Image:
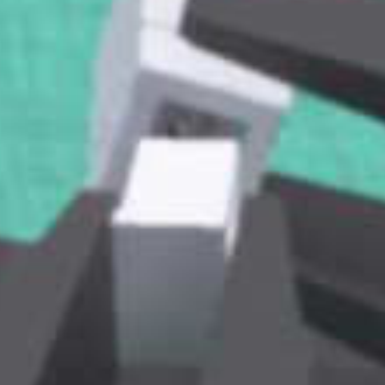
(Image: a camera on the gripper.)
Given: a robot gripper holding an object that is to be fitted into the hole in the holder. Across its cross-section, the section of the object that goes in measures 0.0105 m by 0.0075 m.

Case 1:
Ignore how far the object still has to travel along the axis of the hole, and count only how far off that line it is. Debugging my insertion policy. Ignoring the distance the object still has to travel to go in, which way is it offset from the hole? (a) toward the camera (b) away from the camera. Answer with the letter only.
a

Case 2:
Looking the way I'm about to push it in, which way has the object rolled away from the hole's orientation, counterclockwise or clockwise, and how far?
Counterclockwise, 19°.

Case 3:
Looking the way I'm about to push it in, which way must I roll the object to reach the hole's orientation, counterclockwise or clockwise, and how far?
Clockwise, 19°.

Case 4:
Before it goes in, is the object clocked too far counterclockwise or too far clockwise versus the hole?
counterclockwise

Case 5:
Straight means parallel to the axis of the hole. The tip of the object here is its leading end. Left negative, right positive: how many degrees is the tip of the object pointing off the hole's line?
6°
